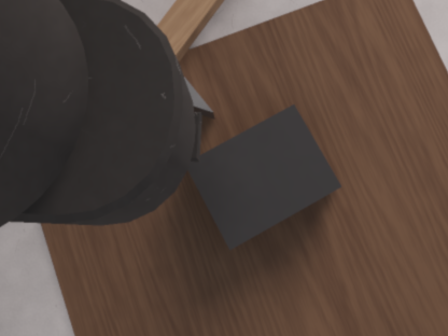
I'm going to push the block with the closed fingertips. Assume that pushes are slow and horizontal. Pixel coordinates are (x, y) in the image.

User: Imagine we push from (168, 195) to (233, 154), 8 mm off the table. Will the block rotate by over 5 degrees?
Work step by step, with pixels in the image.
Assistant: In the image, it goes mostly right.
The center of mass is at (262, 177).
The push's line passes above the center of mass.
Pushing right, above the center of mass, turns it clockwise.
Answer: Yes.
